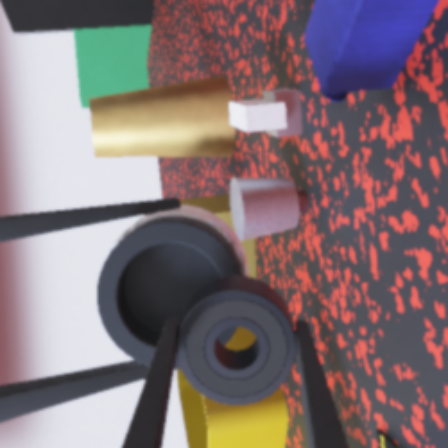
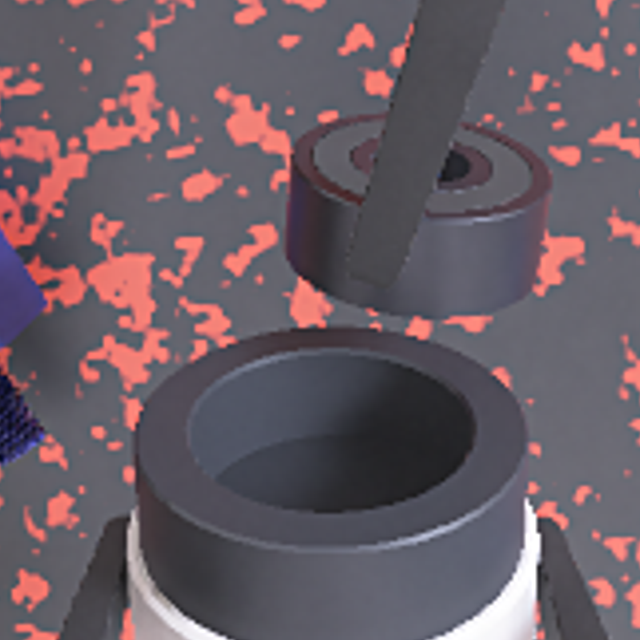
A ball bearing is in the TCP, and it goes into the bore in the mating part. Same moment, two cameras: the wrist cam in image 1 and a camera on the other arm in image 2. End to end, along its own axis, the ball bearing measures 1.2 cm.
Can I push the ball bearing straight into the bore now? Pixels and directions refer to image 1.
No. Swing the ball bearing's back end 5 degrees towards the camera, pivoting on its leading end. Shift the ball bearing 21 mm left and 2 mm towards the camera. Then guide it straight in.
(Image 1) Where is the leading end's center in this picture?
(236, 329)
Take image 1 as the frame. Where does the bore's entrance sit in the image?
(170, 295)
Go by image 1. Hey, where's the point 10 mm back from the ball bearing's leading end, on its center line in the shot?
(236, 344)
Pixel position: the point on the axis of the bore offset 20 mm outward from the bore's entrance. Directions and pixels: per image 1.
(162, 314)
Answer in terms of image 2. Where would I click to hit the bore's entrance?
(331, 422)
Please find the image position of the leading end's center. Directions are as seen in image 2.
(411, 253)
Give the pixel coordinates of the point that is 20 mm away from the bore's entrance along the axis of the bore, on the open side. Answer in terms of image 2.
(329, 263)
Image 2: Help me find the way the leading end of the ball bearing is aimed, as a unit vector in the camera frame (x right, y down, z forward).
[-0.08, 0.93, 0.37]
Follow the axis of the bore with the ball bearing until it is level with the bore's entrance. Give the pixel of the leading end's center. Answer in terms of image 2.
(410, 339)
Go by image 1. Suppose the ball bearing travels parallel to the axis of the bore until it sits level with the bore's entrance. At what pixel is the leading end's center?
(237, 317)
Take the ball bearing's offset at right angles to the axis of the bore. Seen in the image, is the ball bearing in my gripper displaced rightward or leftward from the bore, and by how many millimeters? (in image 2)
Rightward, 9 mm
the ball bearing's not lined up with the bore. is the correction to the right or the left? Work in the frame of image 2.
to the left
